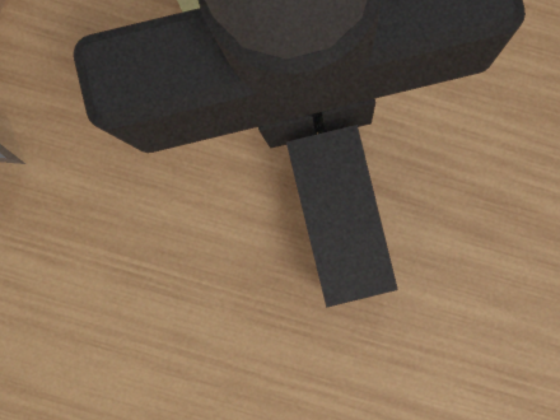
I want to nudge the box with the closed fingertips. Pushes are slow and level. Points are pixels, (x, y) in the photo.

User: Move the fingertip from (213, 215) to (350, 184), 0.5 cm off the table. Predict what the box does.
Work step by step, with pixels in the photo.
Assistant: In the photo, it goes mostly right.
The center of mass is at (342, 221).
The push's line passes above the center of mass.
Pushing right, above the center of mass, turns it clockwise.
Answer: It slides, and turns clockwise by about 60° (seen from above).
